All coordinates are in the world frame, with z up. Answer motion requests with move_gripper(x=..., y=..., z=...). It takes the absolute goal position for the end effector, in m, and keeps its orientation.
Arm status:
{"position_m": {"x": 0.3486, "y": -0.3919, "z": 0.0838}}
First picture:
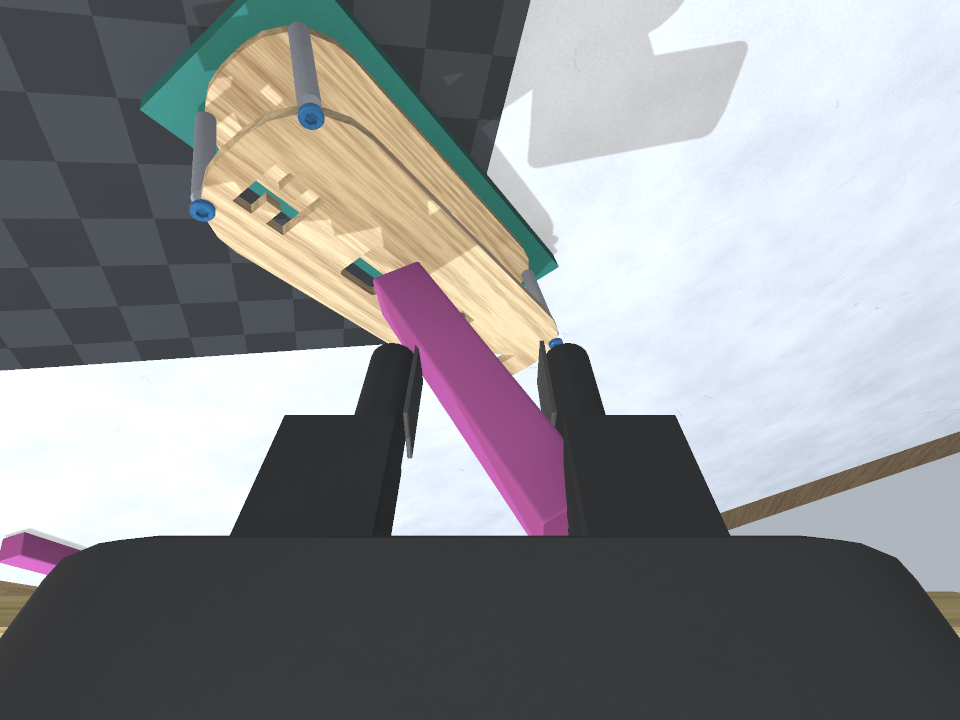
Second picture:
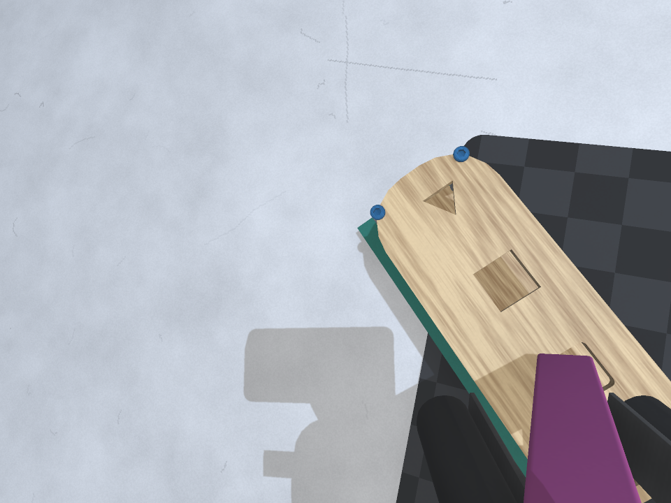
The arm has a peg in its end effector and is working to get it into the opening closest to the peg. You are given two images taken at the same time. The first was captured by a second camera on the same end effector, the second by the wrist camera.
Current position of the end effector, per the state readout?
{"x": 0.3486, "y": -0.3919, "z": 0.0838}
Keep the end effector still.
move_gripper(x=0.3486, y=-0.3919, z=0.0838)
